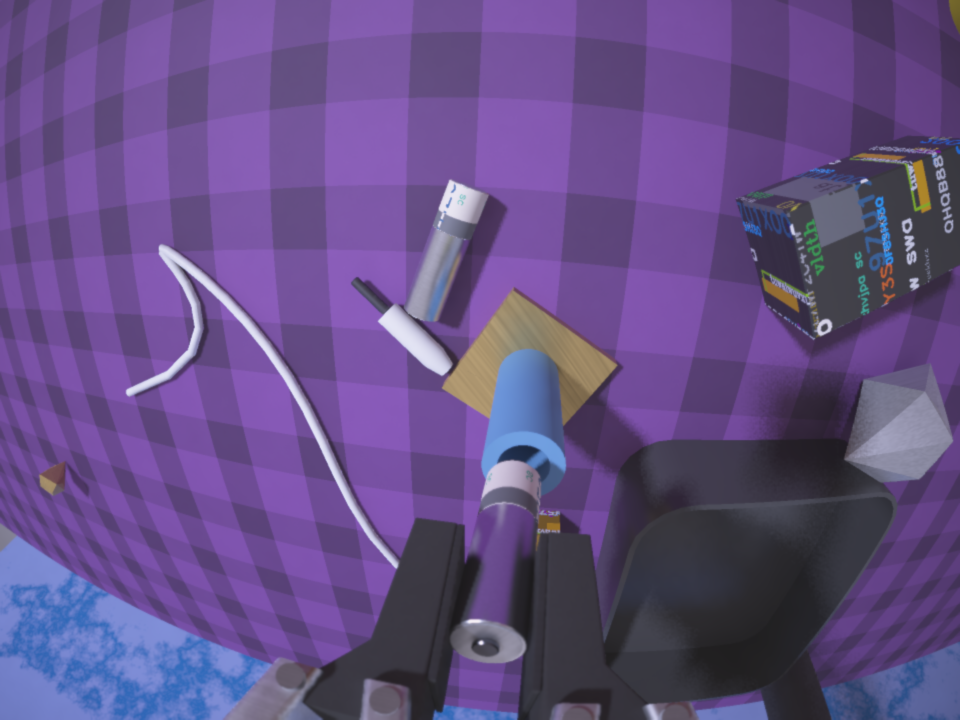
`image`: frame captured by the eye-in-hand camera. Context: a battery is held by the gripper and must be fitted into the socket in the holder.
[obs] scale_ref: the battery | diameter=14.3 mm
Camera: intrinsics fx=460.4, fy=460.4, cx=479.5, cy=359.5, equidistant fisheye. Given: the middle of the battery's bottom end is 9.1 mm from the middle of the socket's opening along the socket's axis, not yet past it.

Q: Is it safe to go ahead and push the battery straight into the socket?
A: No. Tilt the battery's tail end 2 deg right, pivoting on its tip. Shift the battery 2.3 mm right and 1.6 mm to the far side. Then push it straight in.

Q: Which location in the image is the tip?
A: [513, 482]

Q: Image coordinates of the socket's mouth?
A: [523, 466]

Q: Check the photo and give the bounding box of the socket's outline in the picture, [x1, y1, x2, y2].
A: [496, 444, 550, 487]

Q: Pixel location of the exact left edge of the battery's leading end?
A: [486, 479]

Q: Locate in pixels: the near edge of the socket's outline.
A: [525, 444]

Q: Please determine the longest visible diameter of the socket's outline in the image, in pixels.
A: 54

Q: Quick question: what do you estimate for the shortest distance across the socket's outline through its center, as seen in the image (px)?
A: 42

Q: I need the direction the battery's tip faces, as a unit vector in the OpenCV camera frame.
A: [0.15, -0.37, 0.92]

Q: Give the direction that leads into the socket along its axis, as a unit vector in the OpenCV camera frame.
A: [0.11, -0.40, 0.91]

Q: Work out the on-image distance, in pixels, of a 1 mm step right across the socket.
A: 3.6

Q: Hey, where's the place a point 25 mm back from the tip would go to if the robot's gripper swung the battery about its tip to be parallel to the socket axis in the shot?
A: [507, 553]

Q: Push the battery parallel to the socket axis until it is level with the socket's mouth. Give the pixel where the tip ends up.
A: [515, 461]
